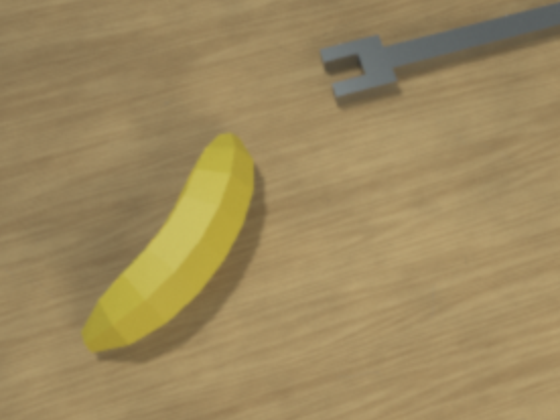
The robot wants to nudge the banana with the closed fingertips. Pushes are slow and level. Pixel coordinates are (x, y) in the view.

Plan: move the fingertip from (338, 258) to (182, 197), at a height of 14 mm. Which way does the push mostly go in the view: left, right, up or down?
left

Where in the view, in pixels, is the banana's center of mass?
(185, 240)

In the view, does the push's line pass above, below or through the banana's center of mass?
Above it

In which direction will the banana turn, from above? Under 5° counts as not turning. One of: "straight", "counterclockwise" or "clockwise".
counterclockwise
